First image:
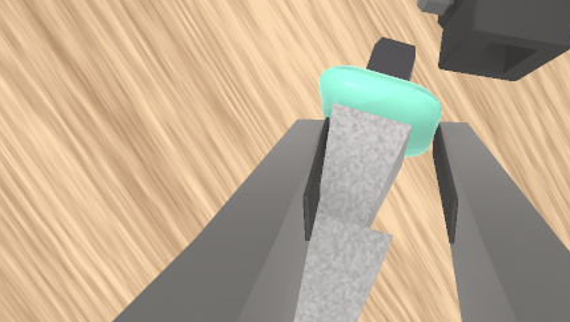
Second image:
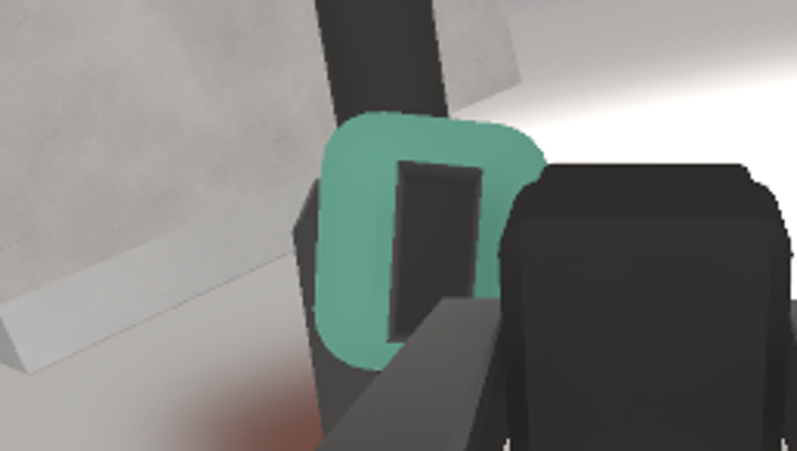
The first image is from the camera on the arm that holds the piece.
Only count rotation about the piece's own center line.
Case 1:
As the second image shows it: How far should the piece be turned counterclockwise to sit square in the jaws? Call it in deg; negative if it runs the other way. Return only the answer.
-2

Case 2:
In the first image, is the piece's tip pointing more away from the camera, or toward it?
away

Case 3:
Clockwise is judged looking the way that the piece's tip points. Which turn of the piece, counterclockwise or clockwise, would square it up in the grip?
counterclockwise
